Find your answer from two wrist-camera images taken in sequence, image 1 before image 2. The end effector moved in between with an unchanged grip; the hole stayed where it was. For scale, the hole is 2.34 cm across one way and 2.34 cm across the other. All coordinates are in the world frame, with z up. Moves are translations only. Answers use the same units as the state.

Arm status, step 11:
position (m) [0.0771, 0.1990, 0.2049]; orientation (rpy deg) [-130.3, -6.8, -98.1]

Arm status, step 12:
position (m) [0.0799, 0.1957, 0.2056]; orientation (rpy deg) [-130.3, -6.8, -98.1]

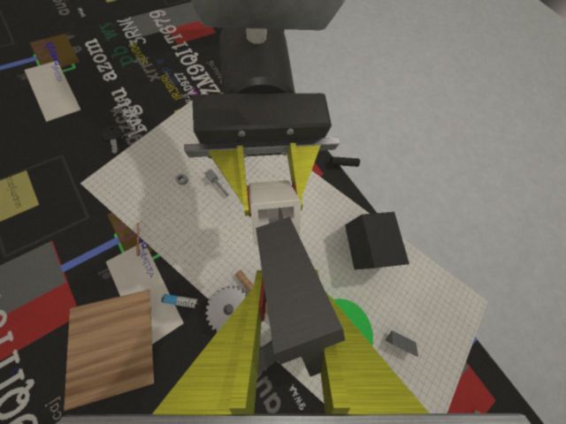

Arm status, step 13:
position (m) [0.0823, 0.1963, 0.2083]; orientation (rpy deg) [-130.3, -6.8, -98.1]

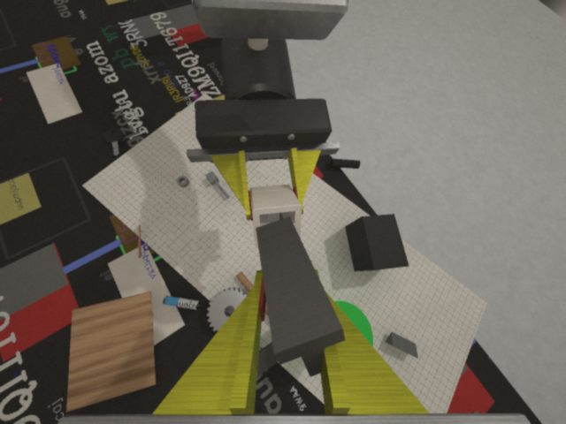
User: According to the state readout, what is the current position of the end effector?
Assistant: [0.0823, 0.1963, 0.2083]
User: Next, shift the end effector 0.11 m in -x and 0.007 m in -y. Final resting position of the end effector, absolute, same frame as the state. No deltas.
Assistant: [-0.0277, 0.1893, 0.2083]
